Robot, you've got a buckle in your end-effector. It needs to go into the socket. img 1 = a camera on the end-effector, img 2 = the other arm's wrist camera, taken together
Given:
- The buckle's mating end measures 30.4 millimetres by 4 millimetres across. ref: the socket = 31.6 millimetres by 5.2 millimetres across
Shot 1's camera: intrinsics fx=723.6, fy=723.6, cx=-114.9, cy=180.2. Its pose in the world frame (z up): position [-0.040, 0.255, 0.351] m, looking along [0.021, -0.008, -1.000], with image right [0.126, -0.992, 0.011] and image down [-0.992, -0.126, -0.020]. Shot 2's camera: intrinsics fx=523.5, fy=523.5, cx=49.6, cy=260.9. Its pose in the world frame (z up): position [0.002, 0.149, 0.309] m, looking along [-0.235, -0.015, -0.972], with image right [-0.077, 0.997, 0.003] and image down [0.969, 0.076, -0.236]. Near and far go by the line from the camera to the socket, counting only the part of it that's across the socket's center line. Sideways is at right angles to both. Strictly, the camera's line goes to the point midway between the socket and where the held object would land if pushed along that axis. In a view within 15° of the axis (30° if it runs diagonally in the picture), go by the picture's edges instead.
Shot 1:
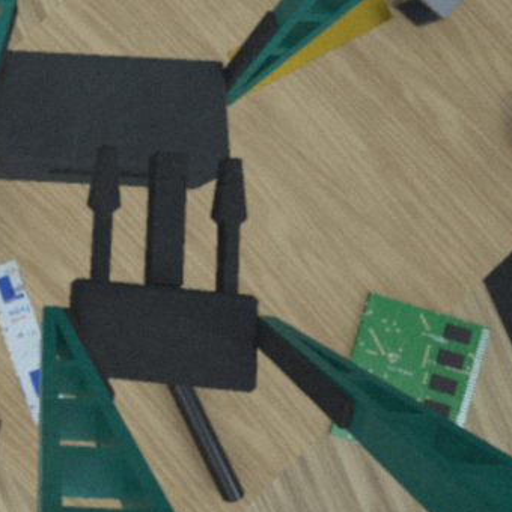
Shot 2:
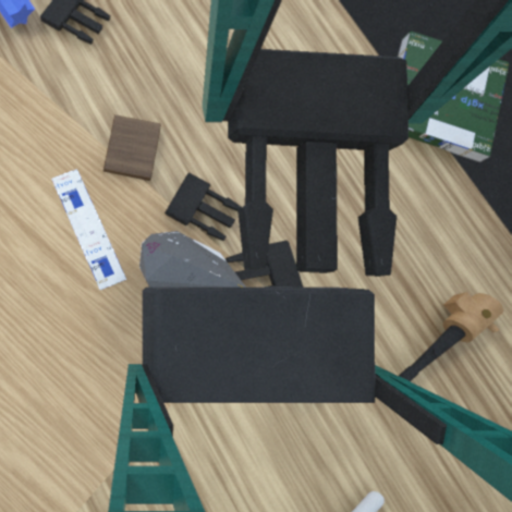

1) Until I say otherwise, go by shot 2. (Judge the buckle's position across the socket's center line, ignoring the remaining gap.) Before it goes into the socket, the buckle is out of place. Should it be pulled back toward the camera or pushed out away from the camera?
Pushed out

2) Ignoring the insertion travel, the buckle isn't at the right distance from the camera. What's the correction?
Move it farther from the camera.

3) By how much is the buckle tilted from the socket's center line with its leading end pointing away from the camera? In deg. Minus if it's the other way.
-6.2

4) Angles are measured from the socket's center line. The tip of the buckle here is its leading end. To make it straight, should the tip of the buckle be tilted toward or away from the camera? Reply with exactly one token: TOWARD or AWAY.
AWAY

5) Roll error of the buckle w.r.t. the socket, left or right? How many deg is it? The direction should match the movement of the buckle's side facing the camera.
right, 0.9°

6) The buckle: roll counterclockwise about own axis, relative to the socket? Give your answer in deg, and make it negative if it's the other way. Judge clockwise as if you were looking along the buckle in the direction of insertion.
+0.9
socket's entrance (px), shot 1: (113, 174)
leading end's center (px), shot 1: (168, 153)
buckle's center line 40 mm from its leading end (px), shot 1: (159, 360)
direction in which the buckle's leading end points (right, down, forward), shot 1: [0.10, -0.98, 0.15]
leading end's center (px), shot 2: (316, 272)
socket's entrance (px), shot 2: (249, 288)
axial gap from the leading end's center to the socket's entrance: 4.5 mm
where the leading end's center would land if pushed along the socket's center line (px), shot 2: (316, 294)
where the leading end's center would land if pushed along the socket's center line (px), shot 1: (167, 131)

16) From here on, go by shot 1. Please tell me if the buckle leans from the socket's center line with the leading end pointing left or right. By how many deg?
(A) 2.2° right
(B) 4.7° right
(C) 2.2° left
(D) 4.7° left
B
